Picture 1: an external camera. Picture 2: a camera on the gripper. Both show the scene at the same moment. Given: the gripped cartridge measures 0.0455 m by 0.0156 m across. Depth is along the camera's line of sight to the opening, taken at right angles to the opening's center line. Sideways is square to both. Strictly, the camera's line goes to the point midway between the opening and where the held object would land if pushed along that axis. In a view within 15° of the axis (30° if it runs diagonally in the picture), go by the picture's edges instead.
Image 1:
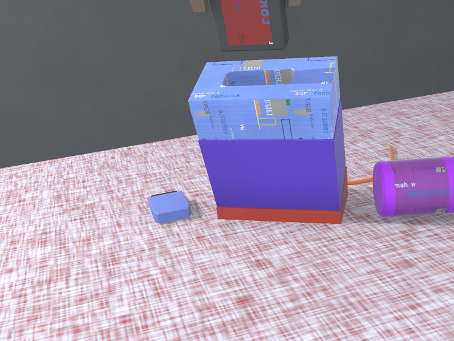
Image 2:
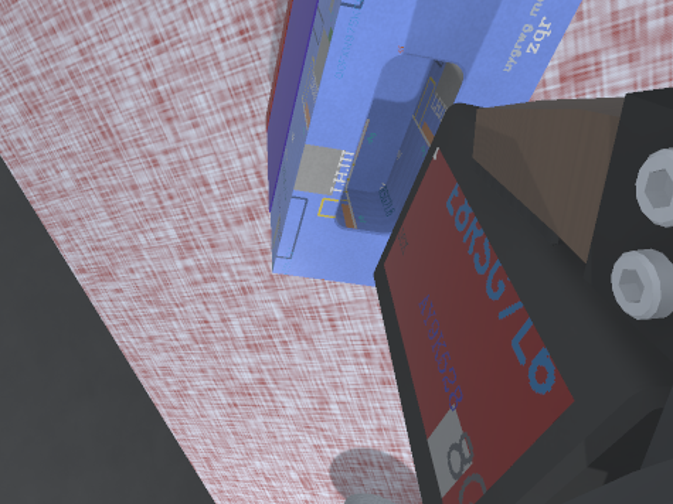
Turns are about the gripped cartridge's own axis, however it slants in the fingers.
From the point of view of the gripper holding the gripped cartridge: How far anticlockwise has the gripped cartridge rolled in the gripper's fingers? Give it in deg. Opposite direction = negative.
-19
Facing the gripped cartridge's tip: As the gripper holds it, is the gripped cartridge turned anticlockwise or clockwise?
anticlockwise
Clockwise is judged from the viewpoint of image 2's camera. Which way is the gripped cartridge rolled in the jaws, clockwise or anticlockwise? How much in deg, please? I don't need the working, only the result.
19° clockwise
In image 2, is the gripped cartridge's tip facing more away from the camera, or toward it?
away
